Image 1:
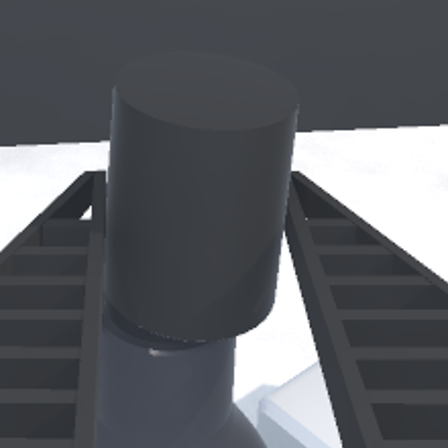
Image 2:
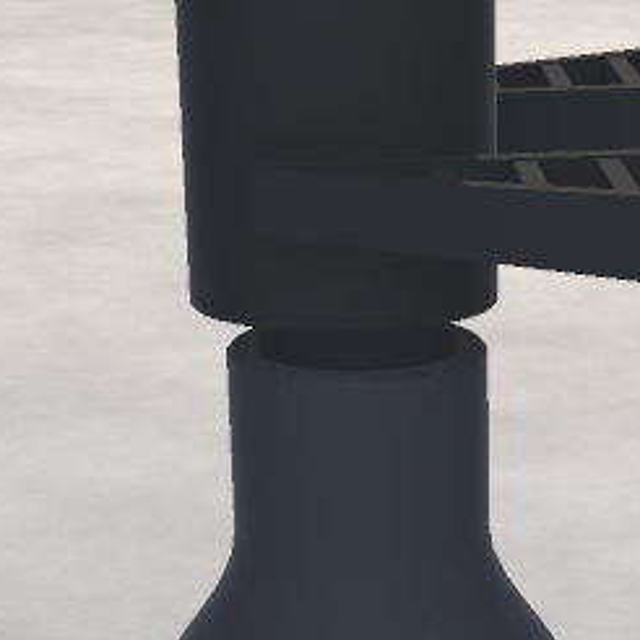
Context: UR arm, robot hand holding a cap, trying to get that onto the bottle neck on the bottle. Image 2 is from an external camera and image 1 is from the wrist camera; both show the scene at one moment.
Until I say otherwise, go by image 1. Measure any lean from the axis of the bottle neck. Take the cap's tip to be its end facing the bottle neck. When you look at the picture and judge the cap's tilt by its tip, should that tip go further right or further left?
The tip should go further right.
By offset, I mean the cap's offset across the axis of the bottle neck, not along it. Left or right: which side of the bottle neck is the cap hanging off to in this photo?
right
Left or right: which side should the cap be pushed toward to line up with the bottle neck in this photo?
left
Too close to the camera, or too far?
Too far.
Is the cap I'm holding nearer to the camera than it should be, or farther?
It's farther than it should be.
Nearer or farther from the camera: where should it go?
nearer
